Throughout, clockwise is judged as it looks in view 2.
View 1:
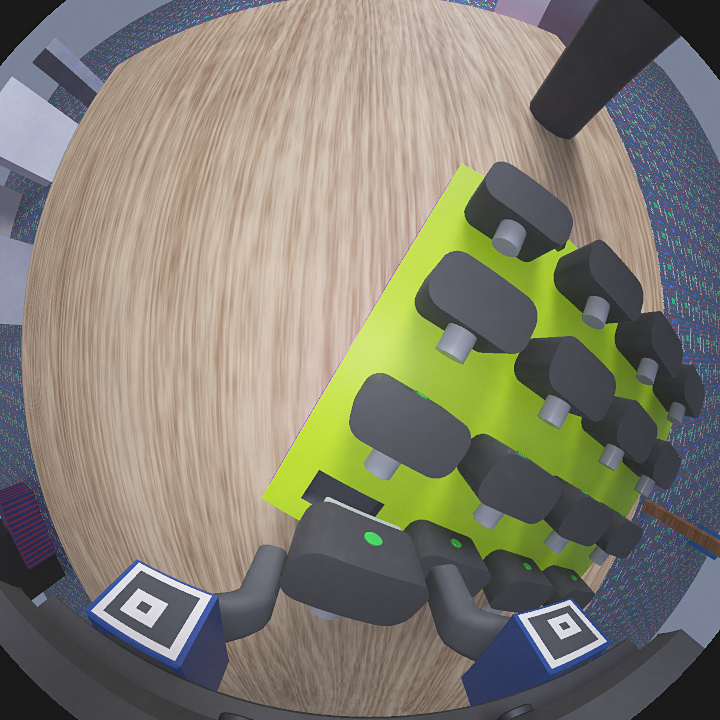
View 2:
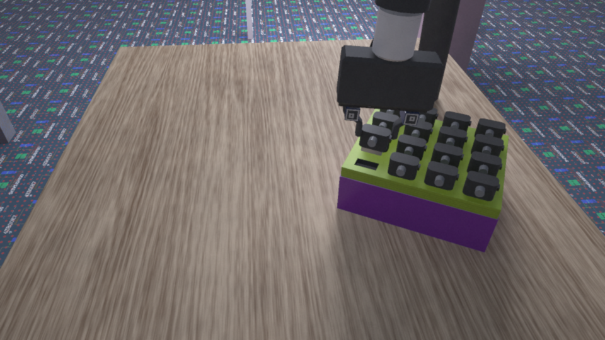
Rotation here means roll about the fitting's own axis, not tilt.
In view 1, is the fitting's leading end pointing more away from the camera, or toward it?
Away
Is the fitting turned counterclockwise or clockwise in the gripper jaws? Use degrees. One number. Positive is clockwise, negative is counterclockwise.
18
